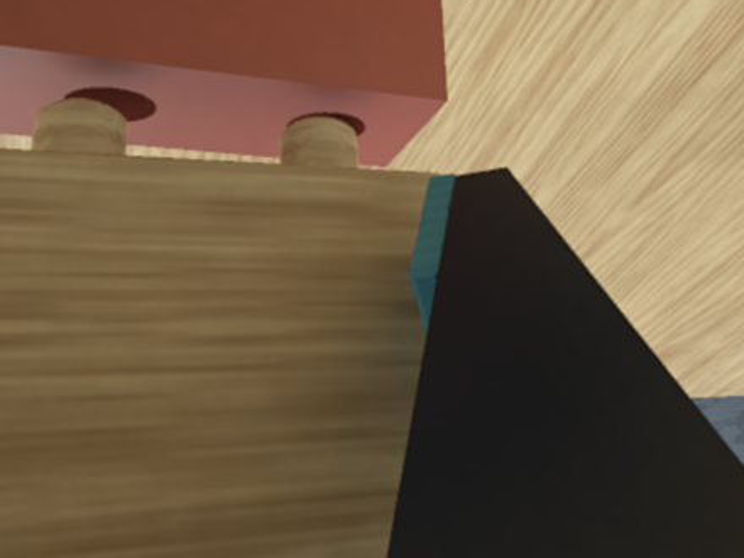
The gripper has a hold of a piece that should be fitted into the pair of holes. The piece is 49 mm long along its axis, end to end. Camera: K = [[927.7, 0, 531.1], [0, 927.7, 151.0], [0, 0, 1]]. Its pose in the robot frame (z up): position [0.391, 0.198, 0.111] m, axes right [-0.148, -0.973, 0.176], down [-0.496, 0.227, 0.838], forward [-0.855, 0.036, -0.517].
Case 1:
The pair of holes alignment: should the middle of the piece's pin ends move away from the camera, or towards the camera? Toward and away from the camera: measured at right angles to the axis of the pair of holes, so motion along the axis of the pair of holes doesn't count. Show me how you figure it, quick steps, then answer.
Tip at (205, 127), pair of holes at (224, 117)
Gap along the axis ≈ 3.6 mm
Pushed straight in, it lands at (207, 95)
Its miss has a component of 21.3 px towards the camera
Scale that way ≈ 3.98 px/mm
Offset = 21.3 / 3.98 = 5.4 mm
Answer: away

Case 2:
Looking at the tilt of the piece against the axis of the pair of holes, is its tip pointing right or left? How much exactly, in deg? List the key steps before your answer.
Tip at (205, 127)
30 mm back along its center line: (202, 427)
If it were straight, that would be at (192, 444)
The difference has a component of 9.6 px right
At about 12.6 px/mm, that's 9.6 / 12.6 = 0.8 mm
Its tail end leans asin(0.8 / 30) = 2° that way, so its tip points left
Answer: 2° left

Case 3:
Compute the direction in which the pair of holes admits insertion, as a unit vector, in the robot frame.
[0.17, -0.11, -0.98]

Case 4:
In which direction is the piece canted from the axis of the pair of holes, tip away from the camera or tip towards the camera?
away

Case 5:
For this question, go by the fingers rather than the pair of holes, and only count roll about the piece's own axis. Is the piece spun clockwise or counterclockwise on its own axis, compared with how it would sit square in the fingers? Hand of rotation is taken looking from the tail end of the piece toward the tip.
clockwise

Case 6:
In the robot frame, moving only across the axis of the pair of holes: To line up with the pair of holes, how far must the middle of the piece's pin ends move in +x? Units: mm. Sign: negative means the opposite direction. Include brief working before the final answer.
Move right ≈ 1.7 mm, along [-0.43, -0.90, 0.03]
Move away from the camera ≈ 5.3 mm, along [-0.88, 0.42, -0.20]
x: 1.7 × -0.43 + 5.3 × -0.88 = -5.4 mm
Answer: -5.4

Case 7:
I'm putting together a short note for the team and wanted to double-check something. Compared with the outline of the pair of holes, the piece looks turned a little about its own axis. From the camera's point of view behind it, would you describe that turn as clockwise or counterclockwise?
Counterclockwise

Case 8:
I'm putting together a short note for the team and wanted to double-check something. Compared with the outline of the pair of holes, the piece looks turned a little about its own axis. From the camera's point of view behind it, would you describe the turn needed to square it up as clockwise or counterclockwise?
Clockwise
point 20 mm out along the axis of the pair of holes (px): (217, 303)
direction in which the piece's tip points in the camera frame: [-0.18, -0.83, 0.53]
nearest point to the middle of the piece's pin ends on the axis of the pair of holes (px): (222, 148)
